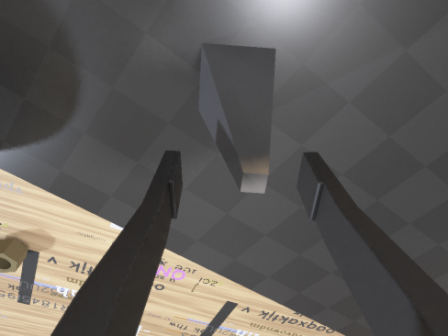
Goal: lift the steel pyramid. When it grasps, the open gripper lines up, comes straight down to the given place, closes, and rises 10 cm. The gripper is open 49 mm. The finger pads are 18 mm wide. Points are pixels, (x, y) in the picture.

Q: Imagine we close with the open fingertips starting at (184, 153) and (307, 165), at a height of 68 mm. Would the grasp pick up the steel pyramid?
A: Yes
